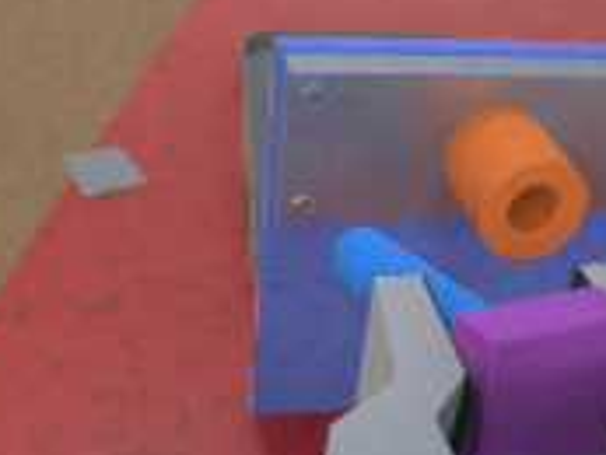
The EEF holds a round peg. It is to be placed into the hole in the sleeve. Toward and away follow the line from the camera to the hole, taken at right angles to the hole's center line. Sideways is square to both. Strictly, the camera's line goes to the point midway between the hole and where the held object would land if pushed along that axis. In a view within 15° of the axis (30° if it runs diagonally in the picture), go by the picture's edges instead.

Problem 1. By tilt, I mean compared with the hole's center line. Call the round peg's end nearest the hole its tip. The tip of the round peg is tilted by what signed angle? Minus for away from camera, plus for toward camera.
-8°
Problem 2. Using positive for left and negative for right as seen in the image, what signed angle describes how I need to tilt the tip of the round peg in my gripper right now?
-18°
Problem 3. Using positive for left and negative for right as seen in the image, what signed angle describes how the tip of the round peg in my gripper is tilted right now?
18°
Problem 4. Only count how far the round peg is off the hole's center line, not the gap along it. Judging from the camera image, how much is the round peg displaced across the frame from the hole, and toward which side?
36 mm toward the left
